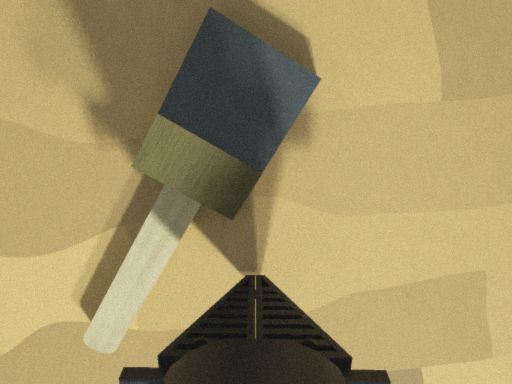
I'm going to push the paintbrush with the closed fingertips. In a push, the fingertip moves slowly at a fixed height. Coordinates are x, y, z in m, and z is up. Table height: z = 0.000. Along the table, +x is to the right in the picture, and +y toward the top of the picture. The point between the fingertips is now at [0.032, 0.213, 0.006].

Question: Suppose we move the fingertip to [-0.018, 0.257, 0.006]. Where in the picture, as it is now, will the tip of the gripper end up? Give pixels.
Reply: [148, 203]

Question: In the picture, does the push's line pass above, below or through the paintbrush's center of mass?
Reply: Below it

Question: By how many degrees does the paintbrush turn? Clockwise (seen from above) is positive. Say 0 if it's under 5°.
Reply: 22

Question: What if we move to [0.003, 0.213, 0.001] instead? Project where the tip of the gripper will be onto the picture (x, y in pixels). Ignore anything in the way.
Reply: [200, 278]
